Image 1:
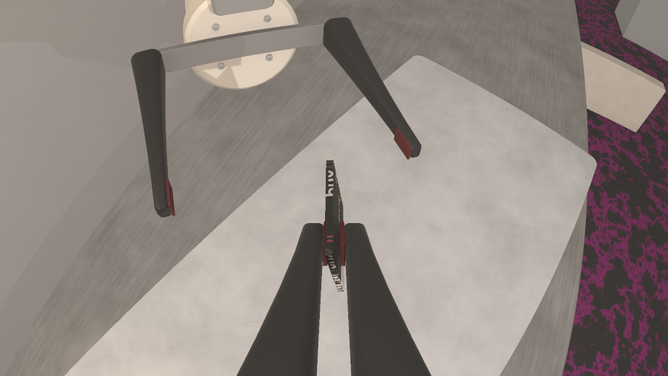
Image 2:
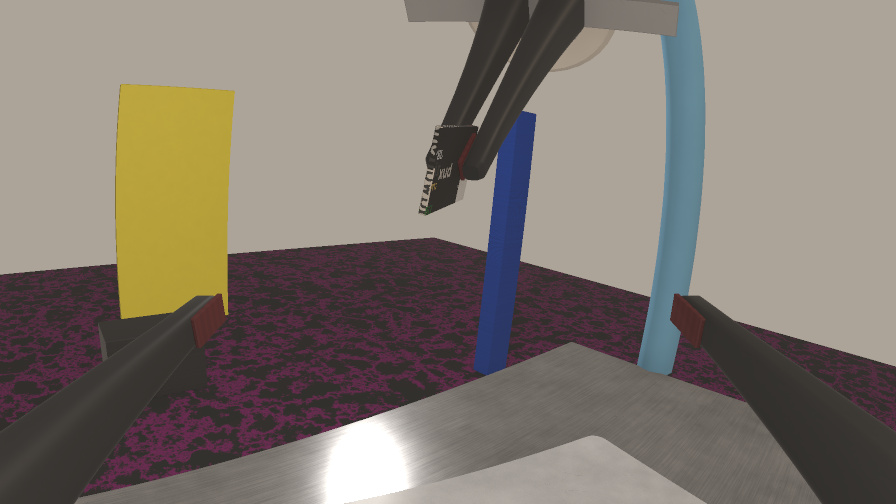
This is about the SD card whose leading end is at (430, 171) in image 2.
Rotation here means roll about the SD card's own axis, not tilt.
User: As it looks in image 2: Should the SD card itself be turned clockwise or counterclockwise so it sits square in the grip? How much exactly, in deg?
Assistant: Counterclockwise, 8°

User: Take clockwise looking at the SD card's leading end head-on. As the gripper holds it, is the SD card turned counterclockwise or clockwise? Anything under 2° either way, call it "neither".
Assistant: Clockwise

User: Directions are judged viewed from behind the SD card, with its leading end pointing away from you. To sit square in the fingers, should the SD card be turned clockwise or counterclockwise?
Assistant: Clockwise

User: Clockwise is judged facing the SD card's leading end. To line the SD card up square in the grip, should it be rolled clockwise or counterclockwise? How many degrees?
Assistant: Counterclockwise, 8°

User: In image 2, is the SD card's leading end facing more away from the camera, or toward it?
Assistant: Toward
